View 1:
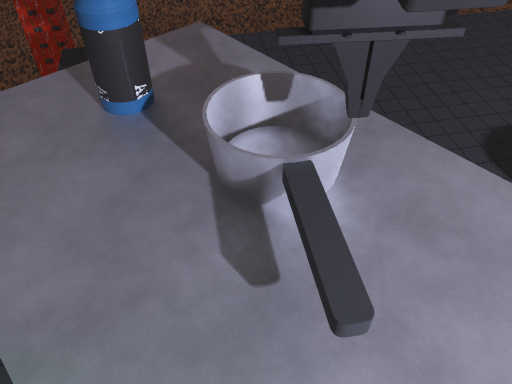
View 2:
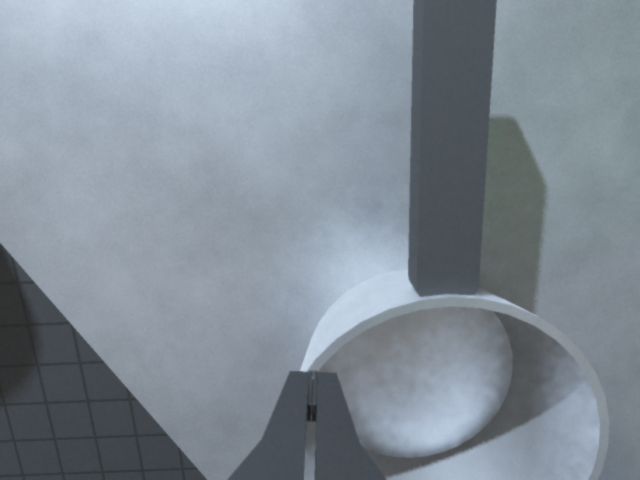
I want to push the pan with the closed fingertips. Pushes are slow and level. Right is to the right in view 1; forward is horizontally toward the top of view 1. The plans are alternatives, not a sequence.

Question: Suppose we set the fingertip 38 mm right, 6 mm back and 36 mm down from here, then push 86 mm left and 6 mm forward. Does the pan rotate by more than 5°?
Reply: Yes

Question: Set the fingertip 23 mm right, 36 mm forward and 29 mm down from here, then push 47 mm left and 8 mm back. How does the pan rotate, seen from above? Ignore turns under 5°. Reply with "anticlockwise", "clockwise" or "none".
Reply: none

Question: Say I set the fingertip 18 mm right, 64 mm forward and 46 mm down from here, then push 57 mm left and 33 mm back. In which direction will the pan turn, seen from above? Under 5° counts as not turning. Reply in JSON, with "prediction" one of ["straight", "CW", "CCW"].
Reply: {"prediction": "straight"}

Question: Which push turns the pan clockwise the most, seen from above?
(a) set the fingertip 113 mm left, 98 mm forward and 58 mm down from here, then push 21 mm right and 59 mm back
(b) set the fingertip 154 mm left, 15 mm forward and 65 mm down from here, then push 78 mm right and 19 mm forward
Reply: (b)
